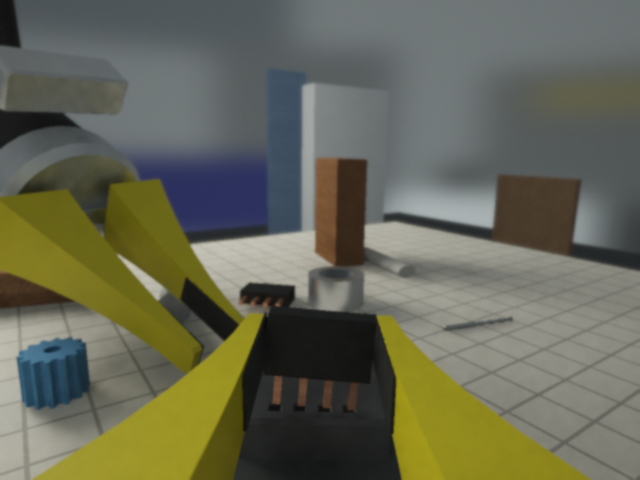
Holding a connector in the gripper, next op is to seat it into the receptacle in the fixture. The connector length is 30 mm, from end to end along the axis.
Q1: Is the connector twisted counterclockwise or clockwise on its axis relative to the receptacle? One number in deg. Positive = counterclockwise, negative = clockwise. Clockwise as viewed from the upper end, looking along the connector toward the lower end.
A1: 0.0
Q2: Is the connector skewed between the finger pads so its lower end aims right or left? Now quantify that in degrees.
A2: left, 4.2 degrees
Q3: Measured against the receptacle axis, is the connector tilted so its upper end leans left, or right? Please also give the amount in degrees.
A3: right, 4.3 degrees
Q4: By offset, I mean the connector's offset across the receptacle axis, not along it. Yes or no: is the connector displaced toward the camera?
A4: Yes
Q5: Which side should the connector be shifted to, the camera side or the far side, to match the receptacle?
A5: The far side, 1.8 mm.
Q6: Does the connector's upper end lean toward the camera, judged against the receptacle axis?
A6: no
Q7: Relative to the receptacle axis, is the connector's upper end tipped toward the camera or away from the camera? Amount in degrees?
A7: away, 5.6 degrees
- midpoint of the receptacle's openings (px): [312, 407]
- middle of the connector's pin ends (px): [314, 405]
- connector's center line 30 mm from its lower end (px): [322, 313]
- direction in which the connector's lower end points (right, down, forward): [-0.09, 0.99, 0.10]
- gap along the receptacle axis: 2.1 mm
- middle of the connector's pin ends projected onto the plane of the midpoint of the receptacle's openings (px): [313, 411]
